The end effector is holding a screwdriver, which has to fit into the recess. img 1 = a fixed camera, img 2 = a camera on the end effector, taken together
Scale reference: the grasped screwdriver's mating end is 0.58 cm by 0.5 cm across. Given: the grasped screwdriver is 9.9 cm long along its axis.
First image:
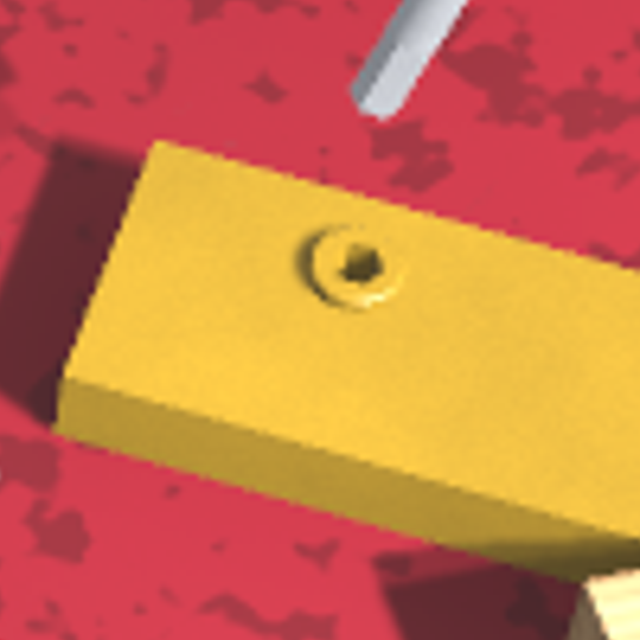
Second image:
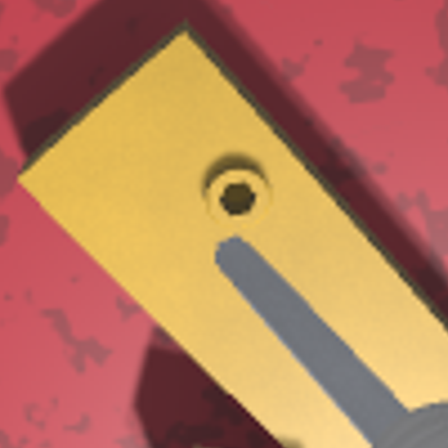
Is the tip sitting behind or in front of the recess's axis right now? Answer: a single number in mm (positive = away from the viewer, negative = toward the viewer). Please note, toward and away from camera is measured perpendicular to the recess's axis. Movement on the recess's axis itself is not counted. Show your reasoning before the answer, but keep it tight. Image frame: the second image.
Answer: The second image: tip at (231, 252), recess at (238, 199)
The first image: tip at (372, 101), recess at (357, 263)
Let g be the gap along the axis, d the offset away from the second image's camera, and s the offset to the right in the second image
s ≈ -1.6 mm
In the second image it looks 7.4 mm out along the axis: 0.32 g + 0.95 d + 0.01 s = 7.4
In the first image it looks 17.2 mm out along the axis: 0.64 g - 0.52 d + 0.56 s = 17.2
Solving: g = 27.2 mm, d = -1.3 mm
Final answer: -1.3
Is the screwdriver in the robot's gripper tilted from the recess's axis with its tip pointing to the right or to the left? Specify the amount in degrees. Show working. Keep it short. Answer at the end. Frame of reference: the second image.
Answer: Tip at (231, 252)
50 mm back along its center line: (391, 429)
If it were straight, that would be at (243, 424)
The difference has a component of 149.0 px to the right
At about 9.26 px/mm, that's 149.0 / 9.26 = 16.1 mm
Its tail end leans asin(16.1 / 50) = 19° that way, so its tip points to the left
Final answer: left, 19°
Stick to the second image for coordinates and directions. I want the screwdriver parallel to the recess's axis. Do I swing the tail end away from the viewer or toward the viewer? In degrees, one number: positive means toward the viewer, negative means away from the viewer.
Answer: +5
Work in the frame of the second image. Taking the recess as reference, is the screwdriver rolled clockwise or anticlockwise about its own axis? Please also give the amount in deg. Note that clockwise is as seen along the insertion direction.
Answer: Unclear from this view: probably between 12° clockwise and 20° anticlockwise. I'd look again from closer, or from another side.
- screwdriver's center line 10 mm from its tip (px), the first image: (412, 35)
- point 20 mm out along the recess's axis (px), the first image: (382, 146)
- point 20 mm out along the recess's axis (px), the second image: (241, 242)
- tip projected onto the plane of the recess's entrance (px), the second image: (227, 191)
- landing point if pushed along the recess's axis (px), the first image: (338, 261)
